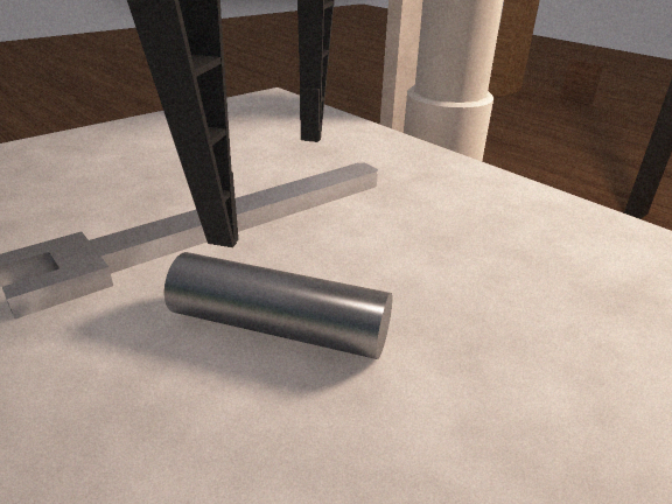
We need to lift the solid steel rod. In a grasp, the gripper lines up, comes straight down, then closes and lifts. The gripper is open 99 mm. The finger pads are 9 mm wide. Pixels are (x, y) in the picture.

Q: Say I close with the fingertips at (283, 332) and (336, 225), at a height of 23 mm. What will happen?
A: It slips out of the fingers as they lift.
